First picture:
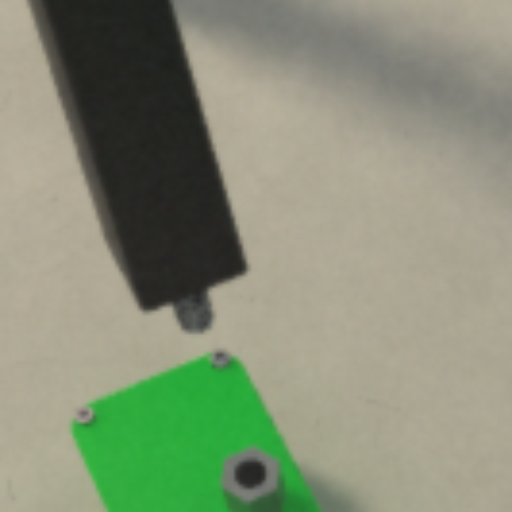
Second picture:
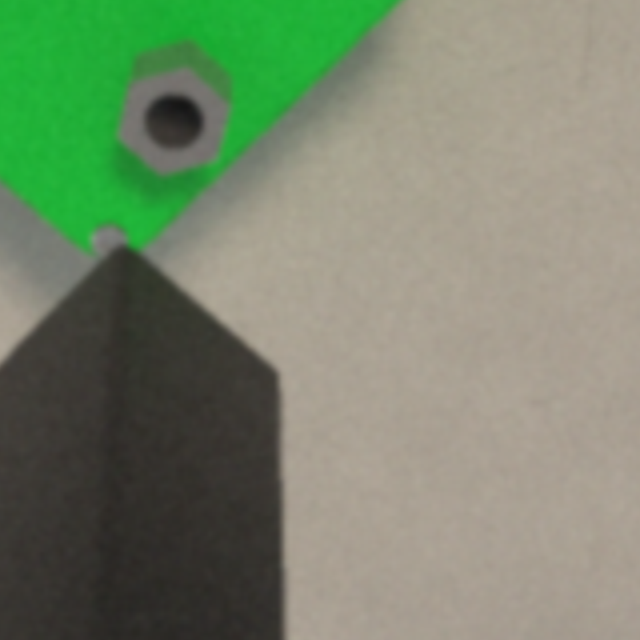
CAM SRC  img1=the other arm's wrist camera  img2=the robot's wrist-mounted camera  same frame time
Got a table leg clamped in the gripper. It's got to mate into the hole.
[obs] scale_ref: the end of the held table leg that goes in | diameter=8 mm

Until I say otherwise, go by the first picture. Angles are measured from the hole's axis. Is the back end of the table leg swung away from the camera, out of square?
Yes
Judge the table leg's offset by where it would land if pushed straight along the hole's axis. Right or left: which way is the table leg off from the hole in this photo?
It's off to the left.
